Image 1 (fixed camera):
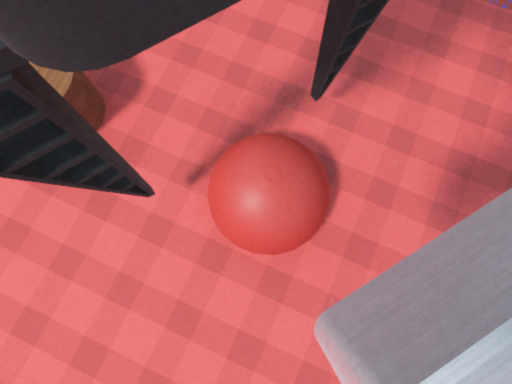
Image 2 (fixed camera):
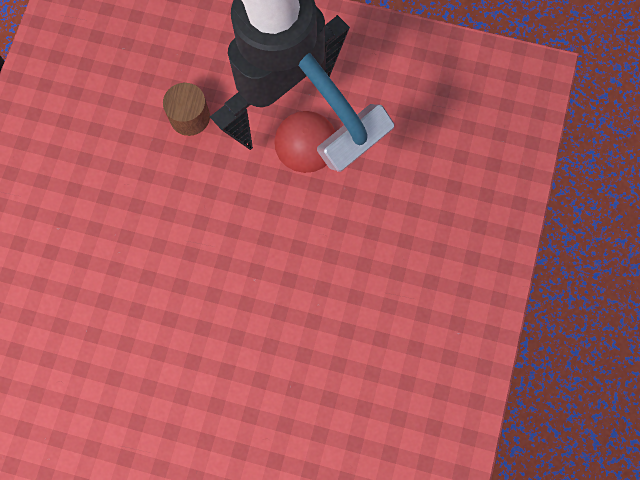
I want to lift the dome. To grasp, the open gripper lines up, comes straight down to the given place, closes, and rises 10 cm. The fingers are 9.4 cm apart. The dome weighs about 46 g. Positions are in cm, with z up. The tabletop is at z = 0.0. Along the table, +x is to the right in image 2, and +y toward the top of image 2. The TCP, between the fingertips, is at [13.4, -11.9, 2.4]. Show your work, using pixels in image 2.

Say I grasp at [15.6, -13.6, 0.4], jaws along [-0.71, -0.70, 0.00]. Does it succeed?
Open fingertips: [275, 171] and [339, 112]
Their height above the table: 0.4 cm
Way in: clear.
The fingers overlap it by 3.0 cm from their tips.
Width at the pads: 6.5 cm
Once gripped, the pads press on it about 5° from head-on.
Weight: about 46 g
Center of mass: [305, 138], 0.1 cm horizontally from the middle of where it's gripped
The pads can hold that.
Answer: Yes.
